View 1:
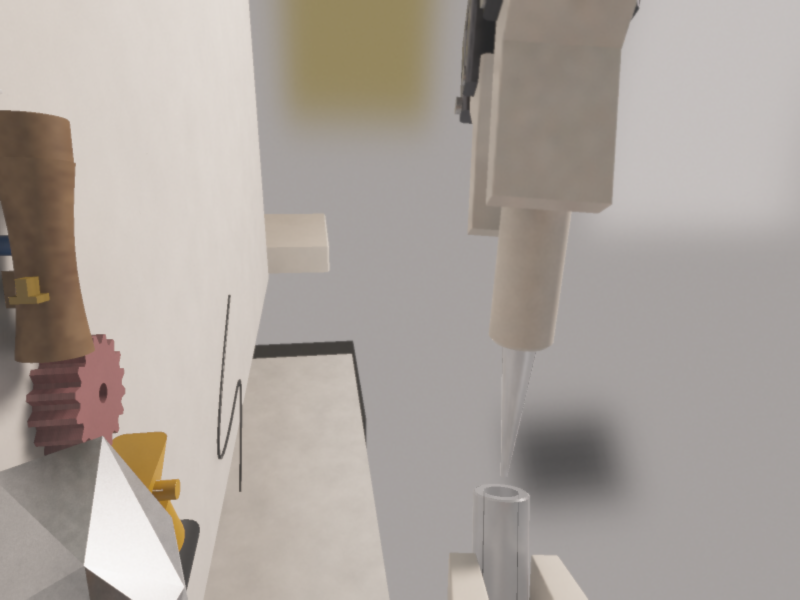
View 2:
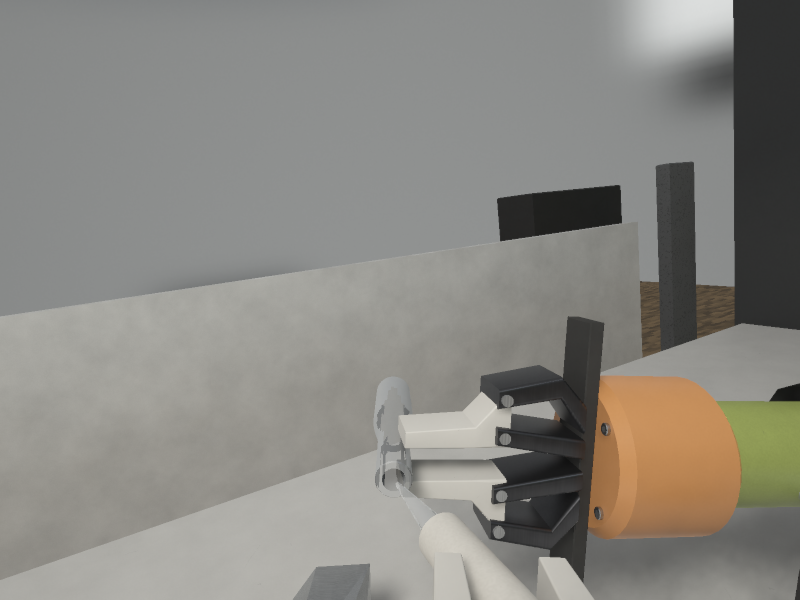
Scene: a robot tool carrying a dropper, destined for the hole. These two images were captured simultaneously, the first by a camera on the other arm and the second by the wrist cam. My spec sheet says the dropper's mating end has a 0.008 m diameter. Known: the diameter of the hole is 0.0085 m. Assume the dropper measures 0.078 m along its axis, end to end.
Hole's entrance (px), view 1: (501, 491)
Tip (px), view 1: (503, 475)
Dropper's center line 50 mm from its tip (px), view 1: (527, 276)
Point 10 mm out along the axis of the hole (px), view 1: (501, 450)
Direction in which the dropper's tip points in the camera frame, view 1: [-0.05, 0.96, 0.27]
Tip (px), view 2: (397, 484)
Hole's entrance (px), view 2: (393, 479)
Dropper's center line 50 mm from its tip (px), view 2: (465, 564)
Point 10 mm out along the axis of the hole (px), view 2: (393, 492)
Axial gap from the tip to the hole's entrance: 4.1 mm
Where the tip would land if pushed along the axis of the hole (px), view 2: (397, 478)
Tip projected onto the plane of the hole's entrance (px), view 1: (503, 493)
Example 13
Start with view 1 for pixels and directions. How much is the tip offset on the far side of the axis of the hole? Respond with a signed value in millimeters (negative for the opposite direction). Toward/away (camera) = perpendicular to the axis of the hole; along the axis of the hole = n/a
-1.2
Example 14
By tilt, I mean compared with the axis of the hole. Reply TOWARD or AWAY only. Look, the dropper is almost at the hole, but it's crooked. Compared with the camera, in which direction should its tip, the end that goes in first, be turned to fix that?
TOWARD
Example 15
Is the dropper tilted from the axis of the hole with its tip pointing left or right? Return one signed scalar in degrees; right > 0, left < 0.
-5.1
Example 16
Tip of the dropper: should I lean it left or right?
Right.
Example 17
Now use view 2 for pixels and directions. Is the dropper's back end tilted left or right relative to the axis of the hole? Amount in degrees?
Right, 20.0°
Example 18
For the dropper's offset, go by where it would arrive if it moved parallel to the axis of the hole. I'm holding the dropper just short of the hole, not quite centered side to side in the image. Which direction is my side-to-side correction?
Leftward.
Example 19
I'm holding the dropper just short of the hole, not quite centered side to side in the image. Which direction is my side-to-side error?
Rightward.
